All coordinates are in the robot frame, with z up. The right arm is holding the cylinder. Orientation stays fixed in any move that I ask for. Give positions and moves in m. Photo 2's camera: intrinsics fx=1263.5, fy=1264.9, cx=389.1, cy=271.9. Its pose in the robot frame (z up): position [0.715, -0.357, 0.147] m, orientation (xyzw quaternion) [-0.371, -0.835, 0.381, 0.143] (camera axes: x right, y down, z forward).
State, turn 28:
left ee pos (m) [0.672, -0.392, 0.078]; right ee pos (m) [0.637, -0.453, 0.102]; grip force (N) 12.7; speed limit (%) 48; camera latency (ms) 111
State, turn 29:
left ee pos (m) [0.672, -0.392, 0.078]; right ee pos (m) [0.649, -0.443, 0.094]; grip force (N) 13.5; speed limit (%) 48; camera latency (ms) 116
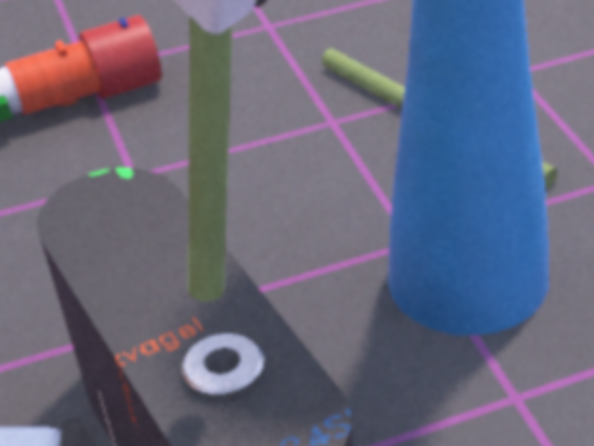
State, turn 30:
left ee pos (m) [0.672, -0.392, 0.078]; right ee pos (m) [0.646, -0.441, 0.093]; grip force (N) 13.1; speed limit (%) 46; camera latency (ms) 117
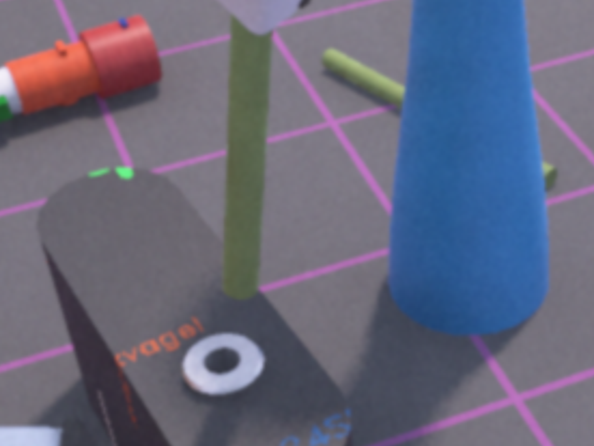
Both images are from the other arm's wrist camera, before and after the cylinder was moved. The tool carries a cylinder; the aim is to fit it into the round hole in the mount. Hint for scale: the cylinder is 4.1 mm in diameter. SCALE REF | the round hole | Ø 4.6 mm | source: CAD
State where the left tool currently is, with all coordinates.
[0.672, -0.392, 0.078]
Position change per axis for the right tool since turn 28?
[0.009, 0.012, -0.009]
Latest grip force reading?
13.1 N
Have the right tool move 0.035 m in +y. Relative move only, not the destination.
[0.000, 0.035, 0.000]
